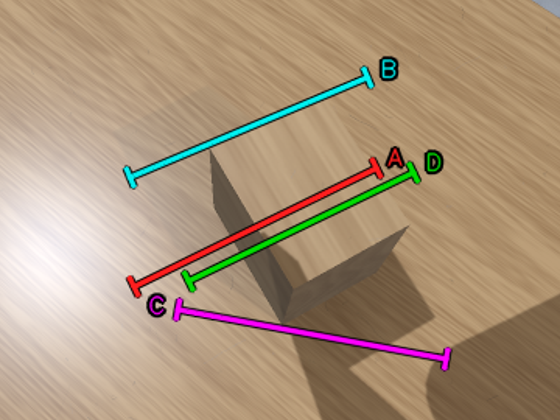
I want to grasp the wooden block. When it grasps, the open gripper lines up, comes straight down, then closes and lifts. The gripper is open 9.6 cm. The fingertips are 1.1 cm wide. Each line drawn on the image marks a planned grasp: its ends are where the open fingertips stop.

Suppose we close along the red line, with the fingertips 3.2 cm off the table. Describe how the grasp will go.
It's held firmly, and lifts cleanly.
